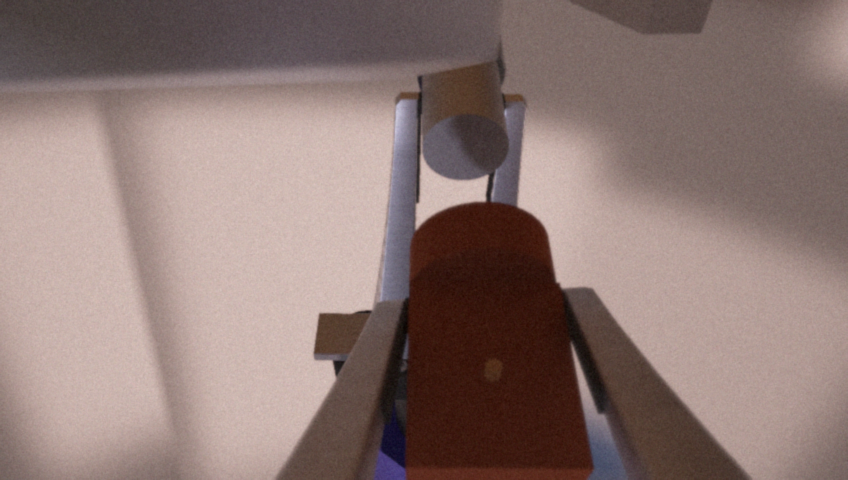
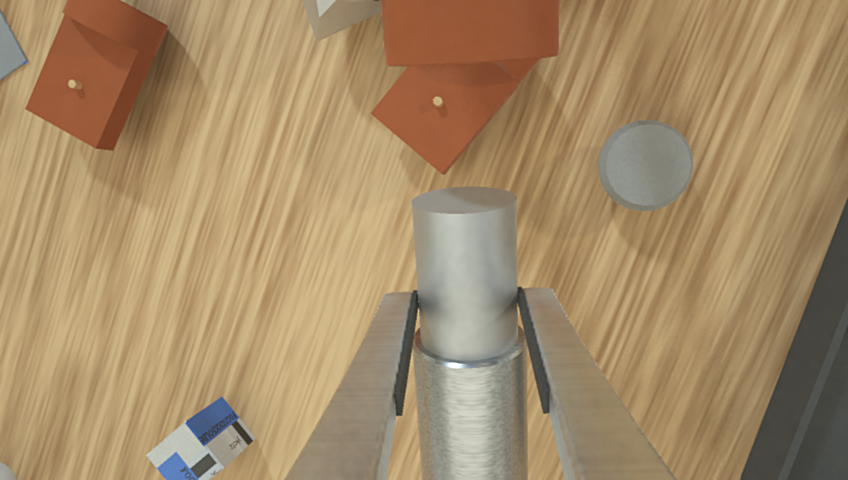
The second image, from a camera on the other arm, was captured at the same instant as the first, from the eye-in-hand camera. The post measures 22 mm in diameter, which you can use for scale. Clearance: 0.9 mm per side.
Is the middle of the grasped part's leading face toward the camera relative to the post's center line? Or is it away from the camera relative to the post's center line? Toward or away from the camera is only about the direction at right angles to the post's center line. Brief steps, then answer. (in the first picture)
The first picture: leading end at (478, 248), post at (465, 149)
The second picture: leading end at (470, 60), post at (463, 199)
Let g be the gap along the axis, d the offset away from the first picture's camera, and s the offset to the right in the first picture
s ≈ 1.5 mm
In the first picture it looks 22.6 mm out along the axis: 0.66 g + 0.75 d - 0.01 s = 22.6
In the second picture it looks 25.5 mm out along the axis: 0.97 g - 0.25 d + 0.03 s = 25.5
Solving: g = 27.7 mm, d = 5.8 mm
Final answer: away

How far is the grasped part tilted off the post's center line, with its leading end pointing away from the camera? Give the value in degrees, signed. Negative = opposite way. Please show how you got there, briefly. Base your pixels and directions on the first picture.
Leading end at (478, 248)
50 mm back along its center line: (496, 470)
If it were straight, that would be at (496, 470)
The difference has a component of 0.0 px toward the camera
At about 1.96 px/mm, that's 0.0 / 1.96 = 0.0 mm
Its rear end leans asin(0.0 / 50) = 0° that way
Final answer: 0
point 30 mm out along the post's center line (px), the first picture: (471, 240)
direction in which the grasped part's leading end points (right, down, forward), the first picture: [0.00, -0.76, 0.64]
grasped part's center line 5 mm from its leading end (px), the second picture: (469, 31)
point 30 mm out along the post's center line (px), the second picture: (458, 48)
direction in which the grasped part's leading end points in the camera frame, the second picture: [0.06, 0.95, 0.32]
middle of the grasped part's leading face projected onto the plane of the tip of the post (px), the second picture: (475, 205)
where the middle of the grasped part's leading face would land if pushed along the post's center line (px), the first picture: (472, 165)
